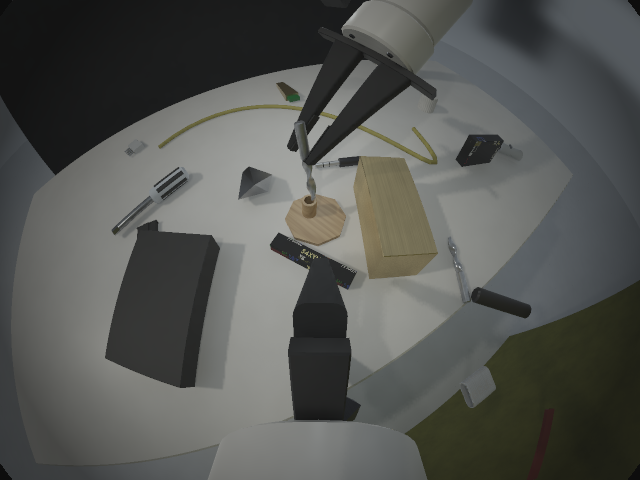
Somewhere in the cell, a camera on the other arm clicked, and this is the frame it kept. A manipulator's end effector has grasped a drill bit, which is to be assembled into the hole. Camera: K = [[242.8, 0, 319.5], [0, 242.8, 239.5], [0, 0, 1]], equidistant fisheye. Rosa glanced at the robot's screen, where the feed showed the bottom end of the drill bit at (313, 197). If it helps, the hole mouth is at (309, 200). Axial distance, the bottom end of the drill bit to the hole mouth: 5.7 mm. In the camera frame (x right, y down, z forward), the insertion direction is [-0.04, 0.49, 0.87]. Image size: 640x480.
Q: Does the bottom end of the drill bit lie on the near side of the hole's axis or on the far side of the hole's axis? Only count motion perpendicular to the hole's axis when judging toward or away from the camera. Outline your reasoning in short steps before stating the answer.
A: Leading end at (313, 197), hole at (309, 200)
Gap along the axis ≈ 5.7 mm
Pushed straight in, it lands at (313, 201)
Its miss has a component of 1.6 px to the near side
Scale that way ≈ 0.84 px/mm
Offset = 1.6 / 0.84 = 1.9 mm
Answer: Near side
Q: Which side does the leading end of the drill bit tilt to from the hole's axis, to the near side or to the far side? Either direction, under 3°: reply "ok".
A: Near side
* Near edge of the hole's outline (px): (309, 204)
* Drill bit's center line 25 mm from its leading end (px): (308, 173)
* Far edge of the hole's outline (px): (309, 196)
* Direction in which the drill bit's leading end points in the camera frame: [0.14, 0.73, 0.67]
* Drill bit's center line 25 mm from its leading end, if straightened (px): (313, 179)
